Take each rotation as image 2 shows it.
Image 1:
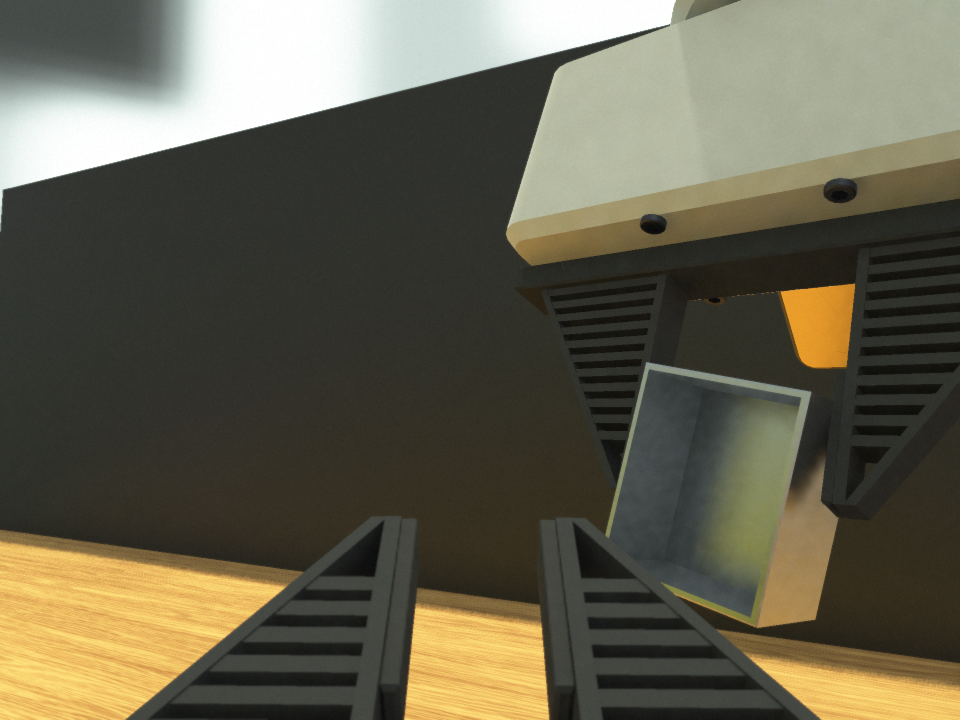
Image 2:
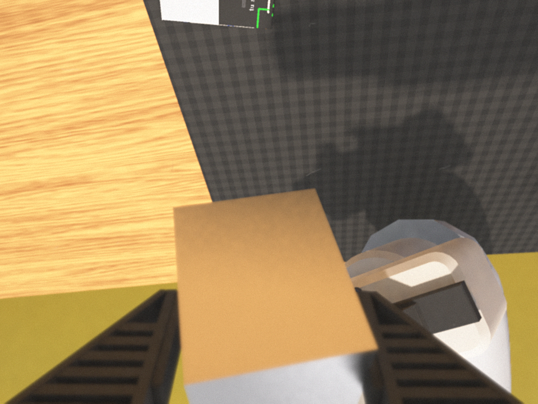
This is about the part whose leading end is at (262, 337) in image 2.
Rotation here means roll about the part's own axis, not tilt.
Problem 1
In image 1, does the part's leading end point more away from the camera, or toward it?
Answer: Toward
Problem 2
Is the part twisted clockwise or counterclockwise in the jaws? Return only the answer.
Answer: Counterclockwise
